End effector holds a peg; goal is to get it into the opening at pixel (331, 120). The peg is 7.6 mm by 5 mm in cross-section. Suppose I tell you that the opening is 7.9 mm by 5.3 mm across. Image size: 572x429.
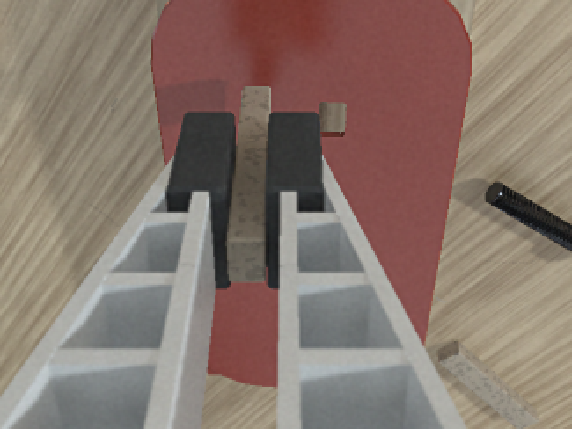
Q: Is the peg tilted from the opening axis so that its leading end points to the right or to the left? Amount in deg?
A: 3 deg left

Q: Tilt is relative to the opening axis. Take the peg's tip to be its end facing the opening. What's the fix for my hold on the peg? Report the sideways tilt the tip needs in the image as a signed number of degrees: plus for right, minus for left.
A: 3°

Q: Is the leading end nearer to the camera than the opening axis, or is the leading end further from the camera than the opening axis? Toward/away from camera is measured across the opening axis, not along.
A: nearer

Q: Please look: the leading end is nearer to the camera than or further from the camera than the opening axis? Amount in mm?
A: 5.9 mm nearer

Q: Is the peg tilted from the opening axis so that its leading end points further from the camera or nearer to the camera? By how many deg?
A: 4 deg further

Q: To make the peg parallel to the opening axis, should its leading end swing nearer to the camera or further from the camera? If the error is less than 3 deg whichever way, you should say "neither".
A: nearer

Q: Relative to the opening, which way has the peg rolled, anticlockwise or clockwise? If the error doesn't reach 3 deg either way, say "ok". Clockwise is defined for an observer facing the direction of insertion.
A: ok
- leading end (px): (257, 104)
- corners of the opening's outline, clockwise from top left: (318, 102), (346, 102), (344, 137), (317, 136)
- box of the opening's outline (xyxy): [317, 102, 346, 137]
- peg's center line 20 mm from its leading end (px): (252, 165)
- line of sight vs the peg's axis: 29 deg
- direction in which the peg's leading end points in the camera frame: [0.00, -0.58, 0.82]

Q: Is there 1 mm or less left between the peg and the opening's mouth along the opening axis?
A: no
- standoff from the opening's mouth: 6.0 mm
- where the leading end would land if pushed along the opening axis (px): (260, 86)
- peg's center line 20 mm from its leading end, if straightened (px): (245, 172)
